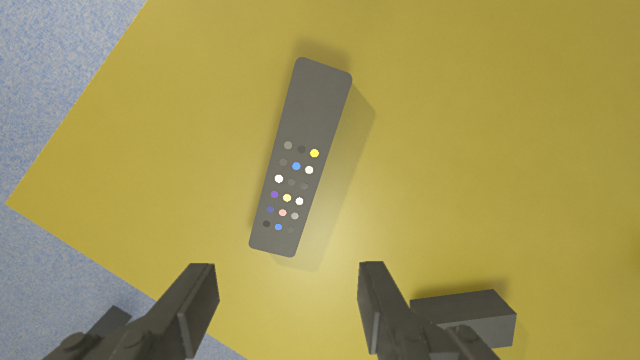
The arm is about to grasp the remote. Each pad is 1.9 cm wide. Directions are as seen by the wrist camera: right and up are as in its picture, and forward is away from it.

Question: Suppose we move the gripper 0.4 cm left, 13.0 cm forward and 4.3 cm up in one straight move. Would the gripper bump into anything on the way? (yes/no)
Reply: yes
